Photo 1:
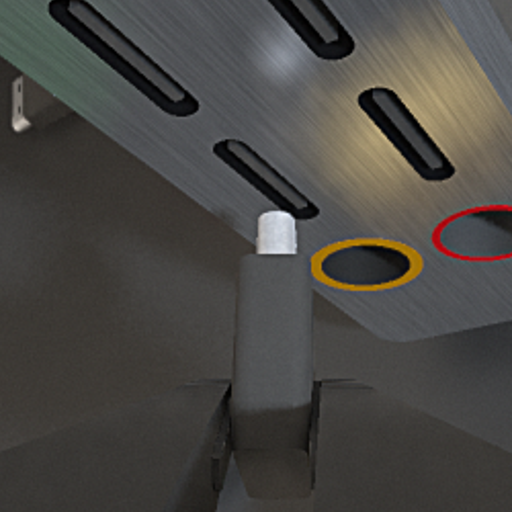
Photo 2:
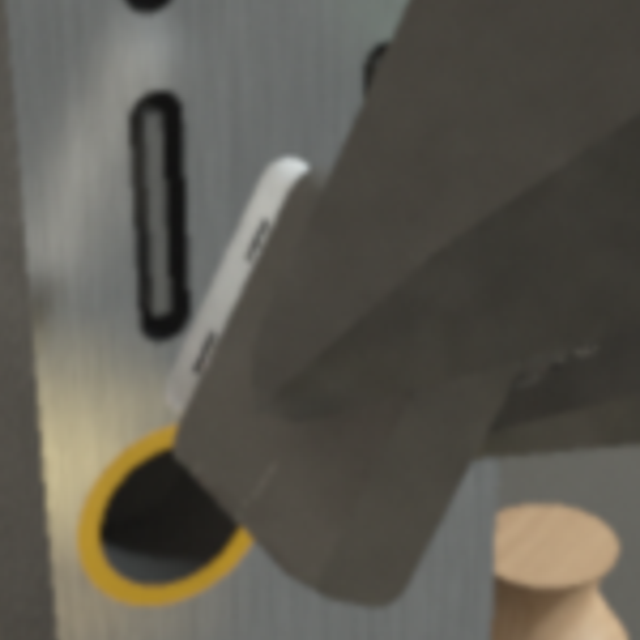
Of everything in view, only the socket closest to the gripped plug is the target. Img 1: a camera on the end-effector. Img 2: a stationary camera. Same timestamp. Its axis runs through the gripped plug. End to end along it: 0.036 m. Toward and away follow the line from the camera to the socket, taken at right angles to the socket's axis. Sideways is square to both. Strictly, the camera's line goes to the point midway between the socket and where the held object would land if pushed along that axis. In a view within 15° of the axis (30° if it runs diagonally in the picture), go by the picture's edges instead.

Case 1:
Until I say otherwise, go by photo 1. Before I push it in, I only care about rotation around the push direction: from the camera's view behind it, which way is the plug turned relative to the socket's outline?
Clockwise
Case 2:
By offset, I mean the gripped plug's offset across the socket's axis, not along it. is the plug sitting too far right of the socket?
yes
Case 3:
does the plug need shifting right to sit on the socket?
no
